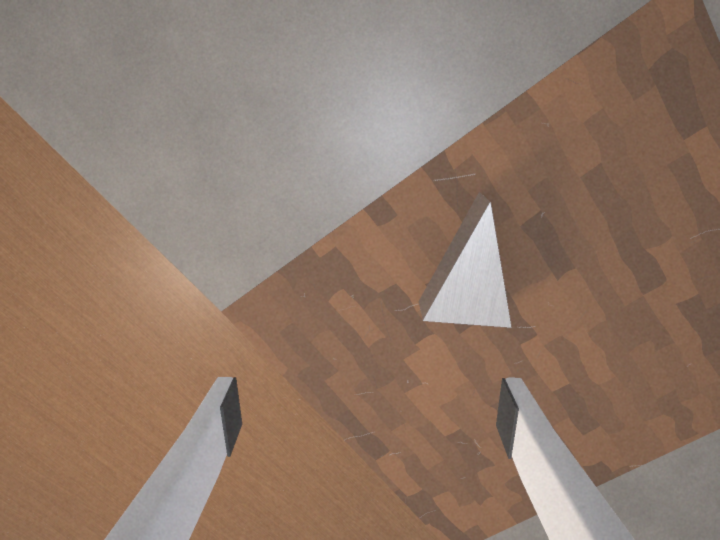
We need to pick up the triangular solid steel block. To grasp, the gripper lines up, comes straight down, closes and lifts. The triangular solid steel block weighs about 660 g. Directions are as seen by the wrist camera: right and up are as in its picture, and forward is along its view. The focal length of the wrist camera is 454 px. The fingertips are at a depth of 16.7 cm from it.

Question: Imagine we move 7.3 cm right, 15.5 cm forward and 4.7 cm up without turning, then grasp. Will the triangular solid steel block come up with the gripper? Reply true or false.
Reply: true

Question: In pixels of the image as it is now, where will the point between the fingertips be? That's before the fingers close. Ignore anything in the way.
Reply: (467, 271)

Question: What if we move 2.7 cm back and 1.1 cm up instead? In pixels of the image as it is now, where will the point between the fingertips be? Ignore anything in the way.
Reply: (370, 390)

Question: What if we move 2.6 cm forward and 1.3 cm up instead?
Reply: (367, 352)

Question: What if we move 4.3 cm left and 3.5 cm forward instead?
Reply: (270, 378)

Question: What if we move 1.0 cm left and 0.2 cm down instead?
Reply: (340, 405)

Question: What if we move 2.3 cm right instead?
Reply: (432, 401)

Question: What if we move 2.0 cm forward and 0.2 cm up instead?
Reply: (367, 382)

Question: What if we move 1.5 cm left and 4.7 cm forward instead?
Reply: (335, 373)

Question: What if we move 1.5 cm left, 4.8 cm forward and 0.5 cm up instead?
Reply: (335, 361)
